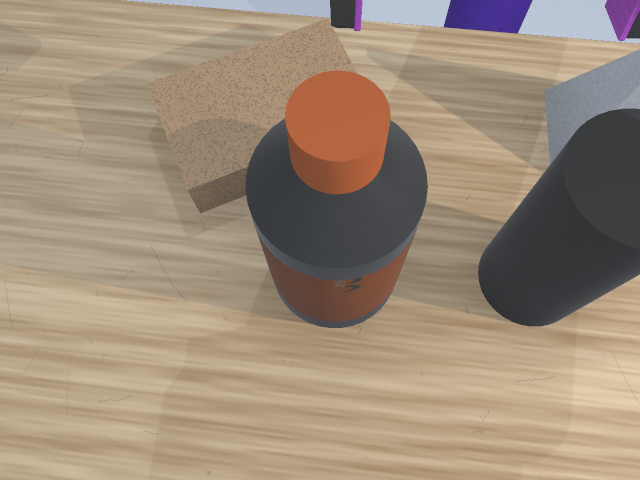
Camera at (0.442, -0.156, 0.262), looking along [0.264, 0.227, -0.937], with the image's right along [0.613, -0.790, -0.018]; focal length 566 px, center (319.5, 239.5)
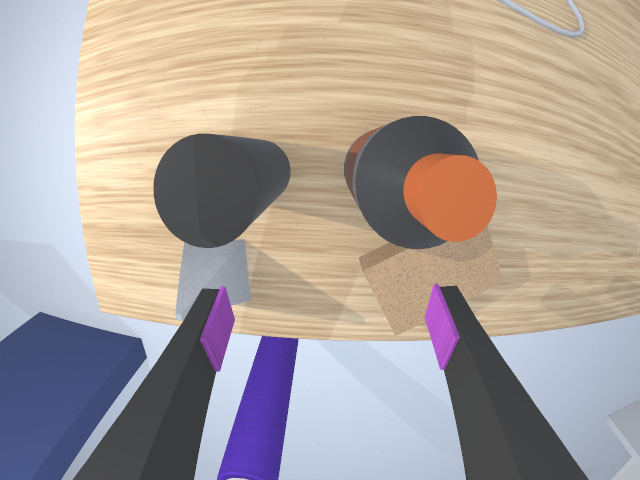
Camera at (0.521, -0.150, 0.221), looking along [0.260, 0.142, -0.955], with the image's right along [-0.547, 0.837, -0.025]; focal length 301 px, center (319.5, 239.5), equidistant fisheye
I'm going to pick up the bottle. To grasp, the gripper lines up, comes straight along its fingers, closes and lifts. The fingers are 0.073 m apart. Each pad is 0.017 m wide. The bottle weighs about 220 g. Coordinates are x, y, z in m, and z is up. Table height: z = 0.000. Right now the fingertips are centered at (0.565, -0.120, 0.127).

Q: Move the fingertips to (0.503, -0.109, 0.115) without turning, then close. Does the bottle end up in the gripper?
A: Yes

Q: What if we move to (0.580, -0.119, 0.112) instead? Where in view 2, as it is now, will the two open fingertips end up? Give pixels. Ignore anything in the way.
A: (227, 311) and (396, 311)

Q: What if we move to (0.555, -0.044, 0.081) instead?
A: (387, 317) and (501, 308)
